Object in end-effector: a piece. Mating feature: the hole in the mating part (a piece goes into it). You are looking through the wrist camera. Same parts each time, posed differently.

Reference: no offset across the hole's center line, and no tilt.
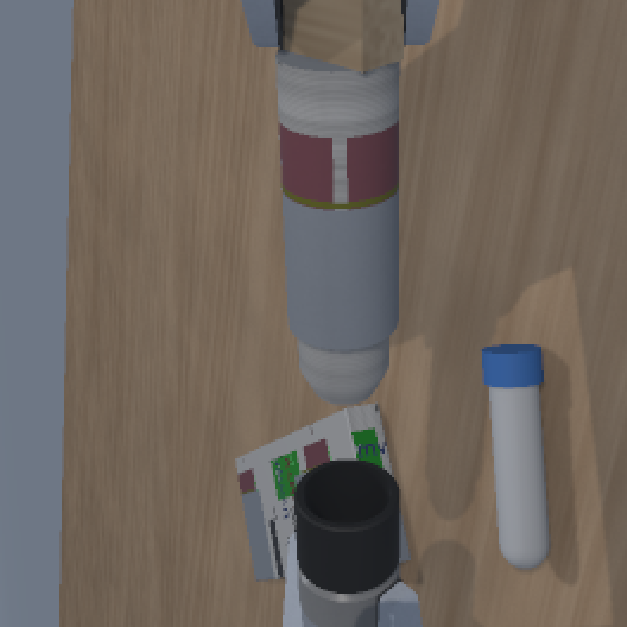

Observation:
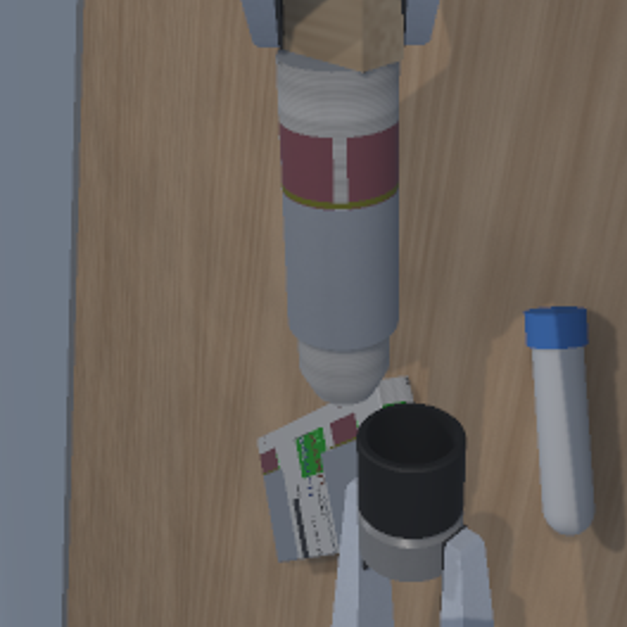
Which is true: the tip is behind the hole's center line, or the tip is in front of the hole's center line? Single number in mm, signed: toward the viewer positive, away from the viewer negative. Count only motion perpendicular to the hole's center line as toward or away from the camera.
-1.0
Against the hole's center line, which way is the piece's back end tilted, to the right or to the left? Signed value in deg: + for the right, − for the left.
0

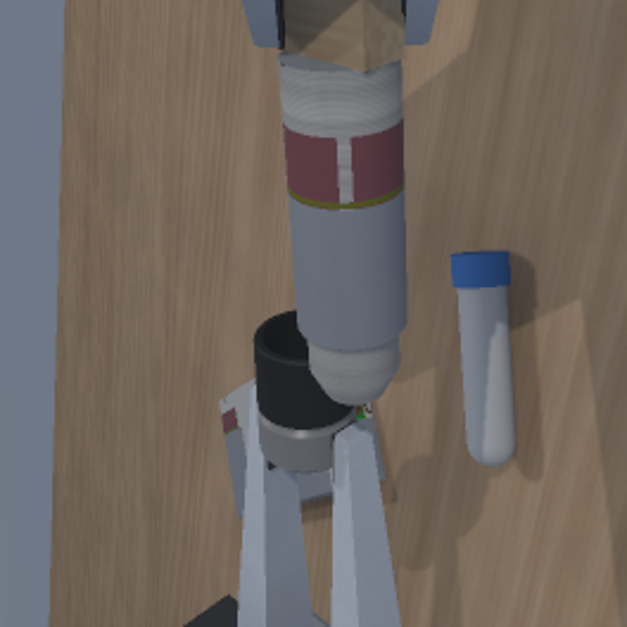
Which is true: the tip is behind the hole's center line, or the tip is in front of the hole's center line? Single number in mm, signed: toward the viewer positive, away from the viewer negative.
16.1
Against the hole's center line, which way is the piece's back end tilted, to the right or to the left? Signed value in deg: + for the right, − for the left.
-2

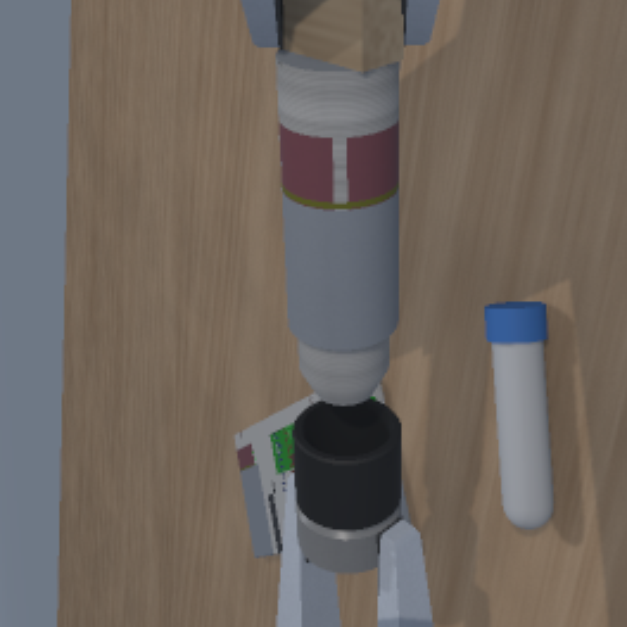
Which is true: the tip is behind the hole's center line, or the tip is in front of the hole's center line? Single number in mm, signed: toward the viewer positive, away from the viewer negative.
0.0
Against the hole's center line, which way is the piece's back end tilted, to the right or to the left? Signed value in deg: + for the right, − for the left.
0

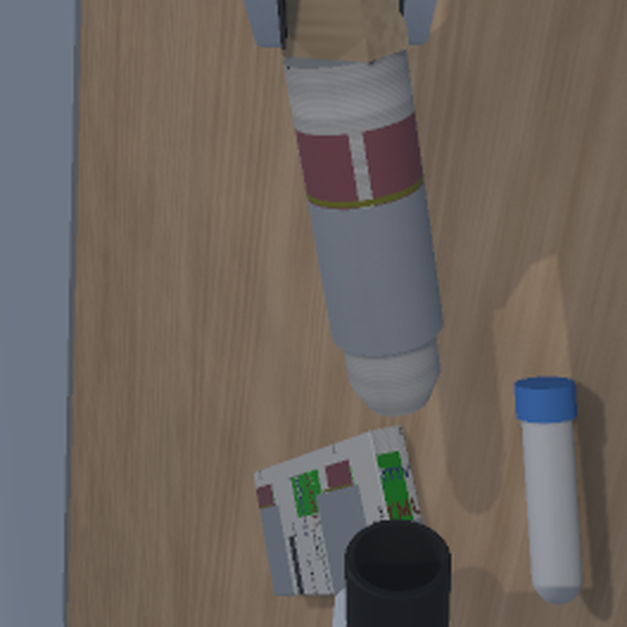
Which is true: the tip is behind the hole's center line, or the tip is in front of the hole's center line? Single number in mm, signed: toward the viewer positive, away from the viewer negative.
-1.7
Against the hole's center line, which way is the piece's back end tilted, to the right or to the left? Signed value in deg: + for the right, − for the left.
-8

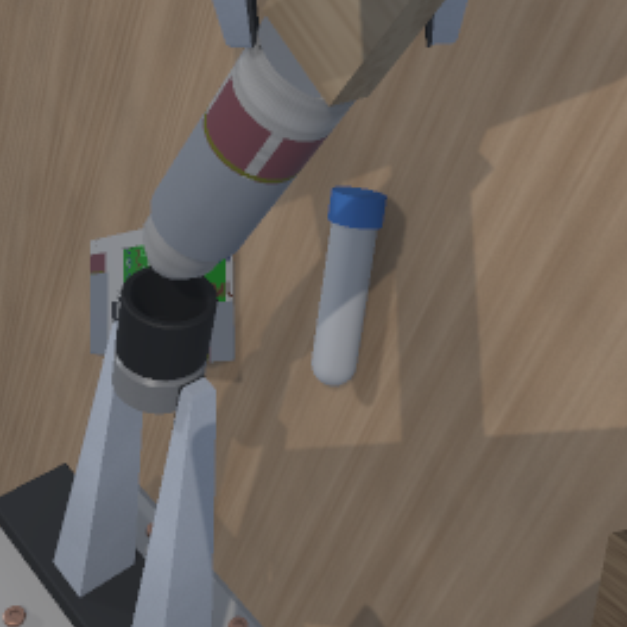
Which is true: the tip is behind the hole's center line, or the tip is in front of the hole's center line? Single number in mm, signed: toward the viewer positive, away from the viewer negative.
3.8
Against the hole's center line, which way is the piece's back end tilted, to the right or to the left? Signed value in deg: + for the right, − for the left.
16

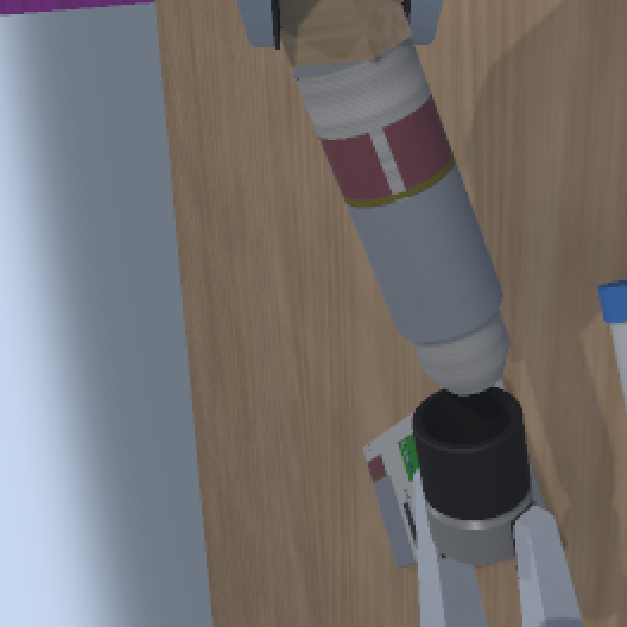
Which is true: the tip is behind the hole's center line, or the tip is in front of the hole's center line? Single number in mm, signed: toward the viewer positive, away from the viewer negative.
0.5
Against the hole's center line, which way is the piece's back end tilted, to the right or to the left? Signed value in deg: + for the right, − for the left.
-11

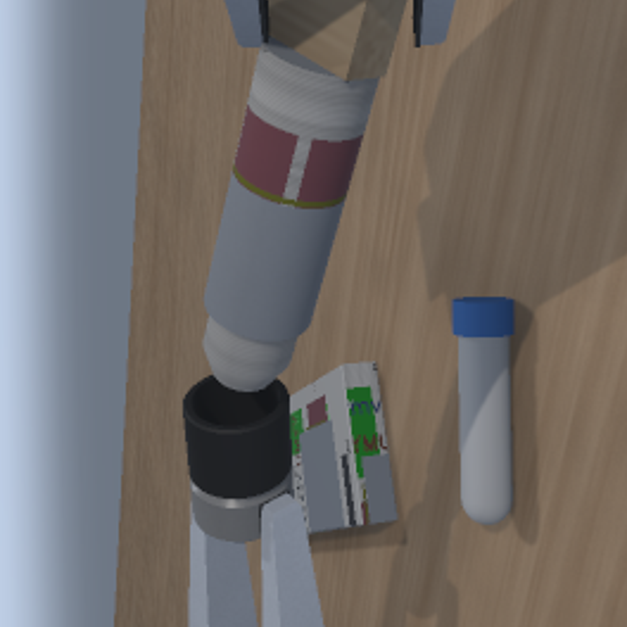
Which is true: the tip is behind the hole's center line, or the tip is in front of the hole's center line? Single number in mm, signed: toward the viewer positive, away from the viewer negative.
4.0
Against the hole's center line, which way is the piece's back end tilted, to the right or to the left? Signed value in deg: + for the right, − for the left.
15
